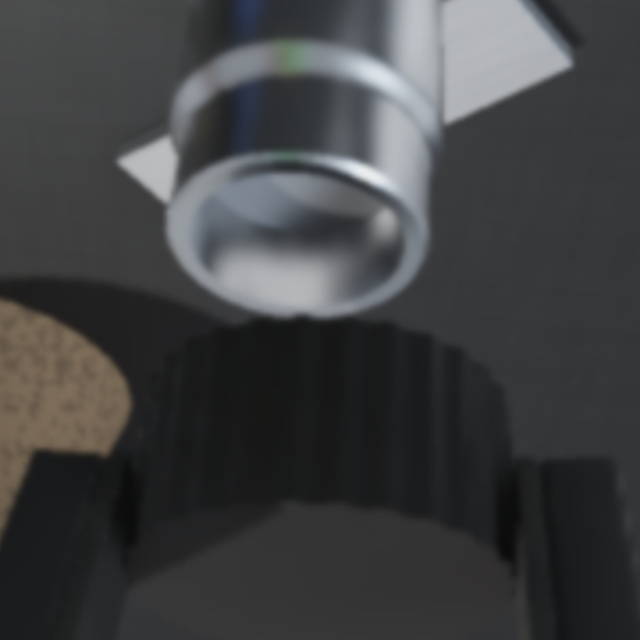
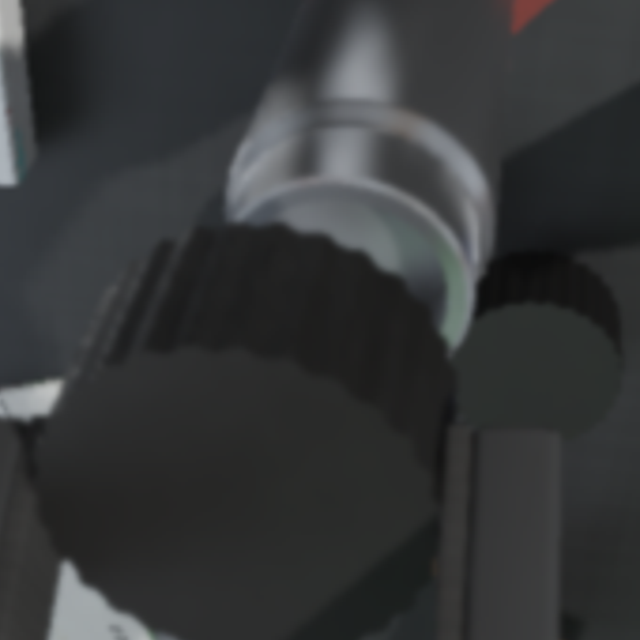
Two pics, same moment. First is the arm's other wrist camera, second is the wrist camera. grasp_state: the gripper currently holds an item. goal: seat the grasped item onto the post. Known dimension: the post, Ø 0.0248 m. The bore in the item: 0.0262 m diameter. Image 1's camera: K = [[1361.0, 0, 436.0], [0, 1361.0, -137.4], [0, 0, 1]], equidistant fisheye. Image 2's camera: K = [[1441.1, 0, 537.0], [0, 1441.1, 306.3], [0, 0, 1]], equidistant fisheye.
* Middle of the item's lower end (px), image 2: (270, 382)
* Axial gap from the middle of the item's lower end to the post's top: 17.3 mm

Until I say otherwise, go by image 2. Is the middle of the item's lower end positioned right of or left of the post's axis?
Left

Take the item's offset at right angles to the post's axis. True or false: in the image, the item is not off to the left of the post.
False
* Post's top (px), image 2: (341, 293)
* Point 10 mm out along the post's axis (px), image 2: (326, 356)
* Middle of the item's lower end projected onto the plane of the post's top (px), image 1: (336, 261)
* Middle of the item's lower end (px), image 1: (327, 416)
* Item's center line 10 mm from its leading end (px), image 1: (322, 516)

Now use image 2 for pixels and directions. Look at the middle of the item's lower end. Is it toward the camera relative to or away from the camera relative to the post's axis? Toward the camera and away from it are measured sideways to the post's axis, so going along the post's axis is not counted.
Toward
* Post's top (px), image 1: (296, 244)
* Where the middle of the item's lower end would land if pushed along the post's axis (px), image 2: (301, 271)
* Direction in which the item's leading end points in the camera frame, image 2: [0.02, -0.56, 0.83]

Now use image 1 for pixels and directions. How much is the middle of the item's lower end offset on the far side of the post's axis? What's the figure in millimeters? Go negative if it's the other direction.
2.1

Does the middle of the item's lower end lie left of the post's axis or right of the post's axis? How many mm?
3.8 mm right

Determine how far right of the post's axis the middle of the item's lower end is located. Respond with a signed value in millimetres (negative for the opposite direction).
3.8
